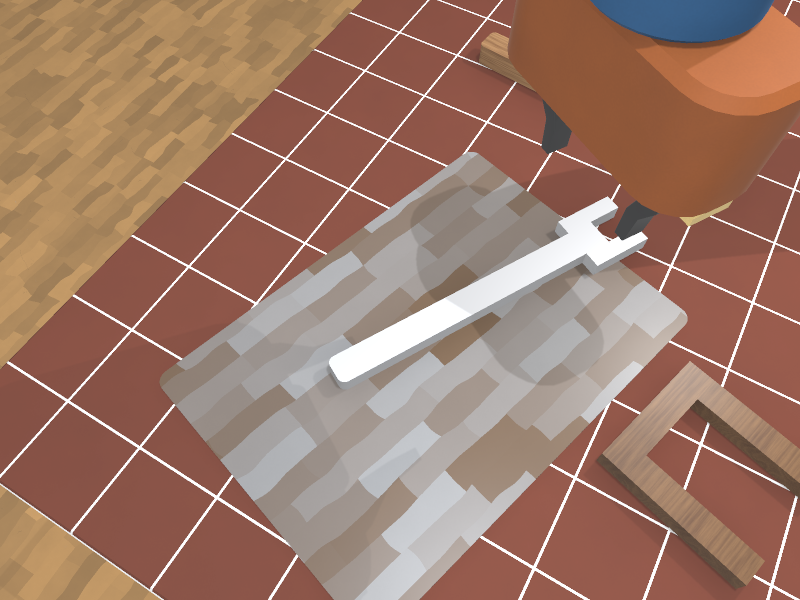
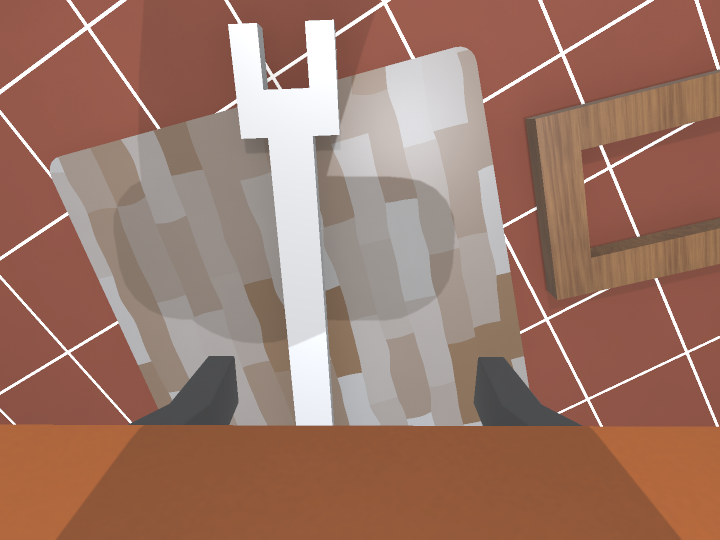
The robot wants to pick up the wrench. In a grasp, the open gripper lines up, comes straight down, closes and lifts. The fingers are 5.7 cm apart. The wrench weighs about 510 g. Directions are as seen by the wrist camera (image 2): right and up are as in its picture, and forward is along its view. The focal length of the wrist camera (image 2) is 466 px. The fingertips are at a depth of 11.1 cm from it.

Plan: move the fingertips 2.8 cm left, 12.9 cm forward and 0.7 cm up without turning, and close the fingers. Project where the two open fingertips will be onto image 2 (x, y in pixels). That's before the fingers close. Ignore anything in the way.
(248, 307) and (358, 307)

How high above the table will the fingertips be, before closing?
0.7 cm

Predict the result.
It's held firmly, and lifts cleanly.

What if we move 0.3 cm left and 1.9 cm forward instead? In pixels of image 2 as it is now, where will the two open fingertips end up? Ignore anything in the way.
(244, 363) and (447, 364)

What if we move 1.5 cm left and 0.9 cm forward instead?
(186, 371) and (407, 372)
